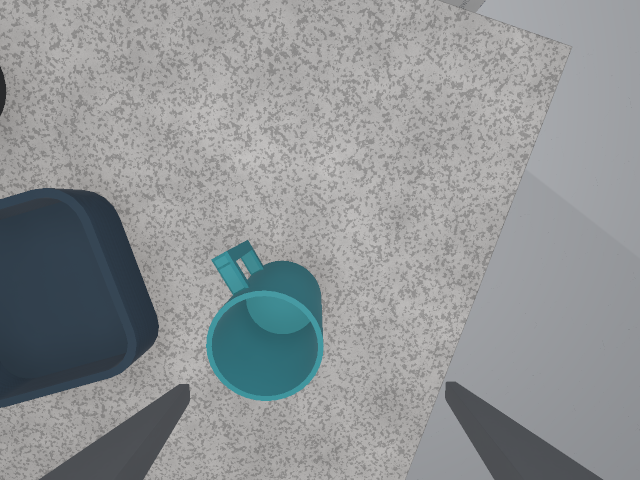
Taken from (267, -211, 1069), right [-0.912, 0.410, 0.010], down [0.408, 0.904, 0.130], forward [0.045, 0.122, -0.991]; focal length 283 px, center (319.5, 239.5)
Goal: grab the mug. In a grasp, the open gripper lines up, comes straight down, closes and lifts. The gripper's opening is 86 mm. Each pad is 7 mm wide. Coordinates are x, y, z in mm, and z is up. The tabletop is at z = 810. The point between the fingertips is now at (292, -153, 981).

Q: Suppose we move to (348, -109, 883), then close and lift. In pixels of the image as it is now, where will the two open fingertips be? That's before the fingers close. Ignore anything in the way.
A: (211, 382) and (332, 381)

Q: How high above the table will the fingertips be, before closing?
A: 73 mm

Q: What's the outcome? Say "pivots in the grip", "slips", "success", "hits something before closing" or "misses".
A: slips

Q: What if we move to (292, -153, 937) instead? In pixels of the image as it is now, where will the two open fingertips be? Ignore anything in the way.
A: (230, 331) and (404, 330)

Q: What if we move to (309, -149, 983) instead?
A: (148, 424) and (404, 422)

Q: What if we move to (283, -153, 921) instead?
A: (254, 311) and (412, 310)

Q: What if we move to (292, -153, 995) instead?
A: (168, 423) and (466, 420)

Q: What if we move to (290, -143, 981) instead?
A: (209, 414) and (461, 411)

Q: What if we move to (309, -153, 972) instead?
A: (160, 392) and (392, 390)

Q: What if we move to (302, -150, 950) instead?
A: (205, 359) and (396, 357)

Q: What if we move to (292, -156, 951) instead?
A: (217, 341) and (412, 339)
